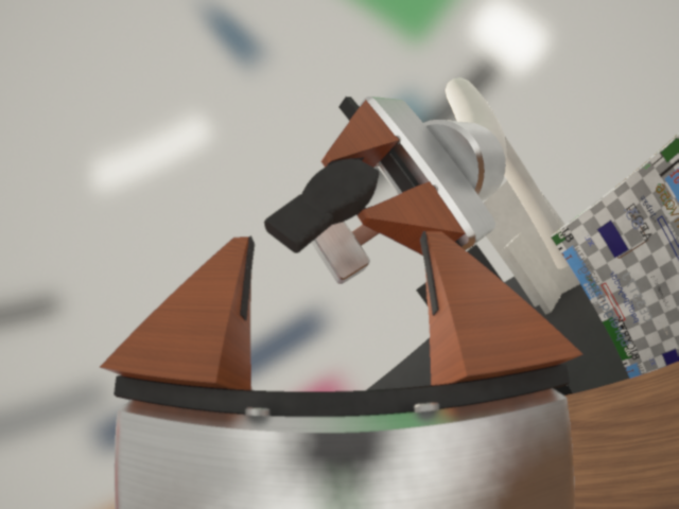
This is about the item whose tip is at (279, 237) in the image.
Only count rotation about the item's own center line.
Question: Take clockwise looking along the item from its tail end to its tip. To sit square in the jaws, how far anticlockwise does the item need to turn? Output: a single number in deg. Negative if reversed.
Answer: 19
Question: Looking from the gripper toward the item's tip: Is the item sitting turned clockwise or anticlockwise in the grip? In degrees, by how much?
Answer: 19° clockwise
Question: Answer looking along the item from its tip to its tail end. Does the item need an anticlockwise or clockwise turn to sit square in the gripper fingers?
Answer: Clockwise
